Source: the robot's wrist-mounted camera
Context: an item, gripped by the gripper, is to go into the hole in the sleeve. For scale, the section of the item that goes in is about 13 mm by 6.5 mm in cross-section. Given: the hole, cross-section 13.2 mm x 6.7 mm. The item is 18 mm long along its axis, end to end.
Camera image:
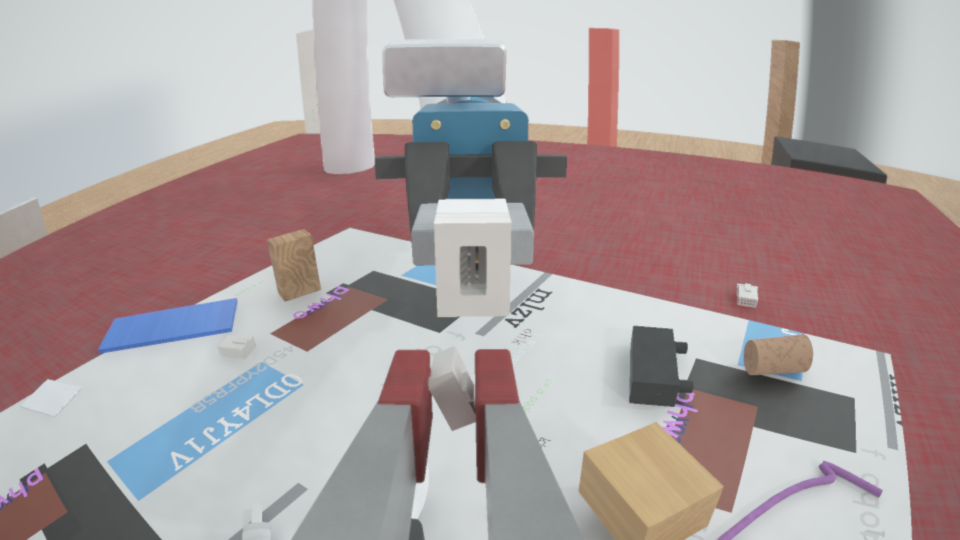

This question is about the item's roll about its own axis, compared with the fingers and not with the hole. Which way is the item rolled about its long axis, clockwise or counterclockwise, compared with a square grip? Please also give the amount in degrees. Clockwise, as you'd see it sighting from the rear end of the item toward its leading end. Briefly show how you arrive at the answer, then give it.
Across its leading end, its midline runs from (443, 374) to (465, 365)
Square in the fingers, that would run from (442, 370) to (466, 370)
So it's rolled about 24° counterclockwise
So: 24 degrees counterclockwise

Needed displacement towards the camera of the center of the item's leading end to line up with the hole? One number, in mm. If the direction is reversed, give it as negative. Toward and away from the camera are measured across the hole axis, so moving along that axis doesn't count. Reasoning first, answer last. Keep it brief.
Leading end at (454, 370), hole at (473, 271)
Gap along the axis ≈ 2.2 mm
Pushed straight in, it lands at (454, 365)
Its miss has a component of 94.9 px away from the camera
Scale that way ≈ 3.45 px/mm
Offset = 94.9 / 3.45 = 27.5 mm
So: +27.5

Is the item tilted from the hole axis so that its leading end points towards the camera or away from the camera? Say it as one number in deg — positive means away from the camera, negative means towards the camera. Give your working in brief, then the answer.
If it were straight, the item would be seen about 33° from end-on
It's seen about 24° from end-on
Its rear end leans 33 - 24 = 9° towards the camera, so its leading end points away from the camera
So: +9

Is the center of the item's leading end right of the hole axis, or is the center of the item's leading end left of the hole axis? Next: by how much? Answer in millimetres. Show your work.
Leading end at (454, 370), hole at (473, 271)
Gap along the axis ≈ 2.2 mm
Pushed straight in, it lands at (454, 365)
Its miss has a component of 17.1 px left
Scale that way ≈ 3.89 px/mm
Offset = 17.1 / 3.89 = 4.4 mm
So: 4.4 mm left

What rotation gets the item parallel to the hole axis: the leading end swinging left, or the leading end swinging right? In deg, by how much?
0 degrees

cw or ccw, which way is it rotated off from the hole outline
ccw

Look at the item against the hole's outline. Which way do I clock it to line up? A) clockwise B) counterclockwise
A

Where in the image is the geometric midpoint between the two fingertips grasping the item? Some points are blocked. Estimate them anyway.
(453, 385)

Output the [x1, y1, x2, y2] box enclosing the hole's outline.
[459, 245, 486, 295]

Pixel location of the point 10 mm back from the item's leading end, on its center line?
(453, 386)

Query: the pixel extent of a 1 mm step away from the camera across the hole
3.8
